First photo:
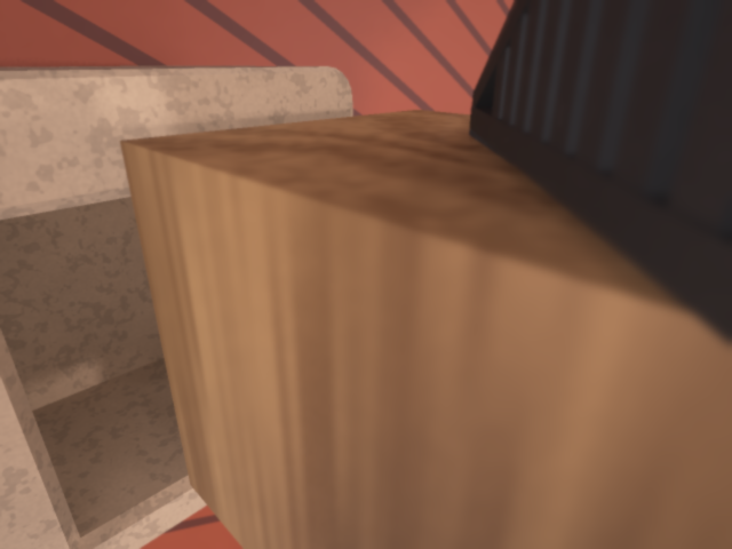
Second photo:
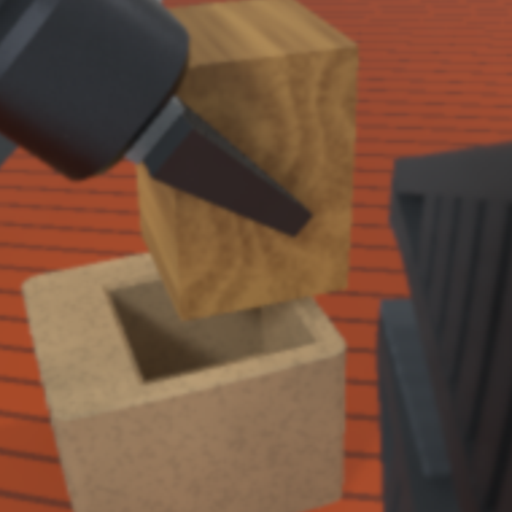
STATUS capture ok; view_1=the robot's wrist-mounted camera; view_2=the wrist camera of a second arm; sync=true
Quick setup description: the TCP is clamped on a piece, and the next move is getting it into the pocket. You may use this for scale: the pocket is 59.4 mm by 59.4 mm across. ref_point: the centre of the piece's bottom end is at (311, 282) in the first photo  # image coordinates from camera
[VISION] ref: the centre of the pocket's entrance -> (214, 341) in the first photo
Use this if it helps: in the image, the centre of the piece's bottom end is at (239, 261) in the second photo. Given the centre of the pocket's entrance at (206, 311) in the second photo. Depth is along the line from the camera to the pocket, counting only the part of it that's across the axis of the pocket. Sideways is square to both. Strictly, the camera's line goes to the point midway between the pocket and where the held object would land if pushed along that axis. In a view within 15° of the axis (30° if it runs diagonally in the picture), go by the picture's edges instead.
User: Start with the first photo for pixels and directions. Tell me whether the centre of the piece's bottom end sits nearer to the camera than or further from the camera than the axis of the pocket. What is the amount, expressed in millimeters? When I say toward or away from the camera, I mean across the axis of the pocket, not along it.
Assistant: Further, 3.0 mm
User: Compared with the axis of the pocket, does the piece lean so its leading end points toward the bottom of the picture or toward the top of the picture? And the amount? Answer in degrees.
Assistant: Down, 1°
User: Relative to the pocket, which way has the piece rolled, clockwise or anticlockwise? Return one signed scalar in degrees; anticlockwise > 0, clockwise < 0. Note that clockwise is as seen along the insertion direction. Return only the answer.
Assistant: 0
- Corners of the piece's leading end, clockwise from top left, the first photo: (118, 140), (416, 109), (403, 349), (189, 484)
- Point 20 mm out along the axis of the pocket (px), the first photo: (272, 388)
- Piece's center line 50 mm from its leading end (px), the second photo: (237, 133)
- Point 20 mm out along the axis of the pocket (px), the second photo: (202, 263)
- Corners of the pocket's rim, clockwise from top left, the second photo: (107, 286), (258, 253), (317, 338), (144, 381)
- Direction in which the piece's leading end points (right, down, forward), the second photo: [0.03, 0.90, 0.44]
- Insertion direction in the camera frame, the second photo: [0.07, 0.90, 0.44]
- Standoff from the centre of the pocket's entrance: 10.6 mm
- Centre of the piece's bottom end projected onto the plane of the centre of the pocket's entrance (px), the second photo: (240, 286)
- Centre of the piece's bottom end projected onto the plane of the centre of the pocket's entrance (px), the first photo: (279, 266)
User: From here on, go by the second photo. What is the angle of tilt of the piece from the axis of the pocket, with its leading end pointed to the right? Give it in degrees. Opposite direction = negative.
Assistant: -2
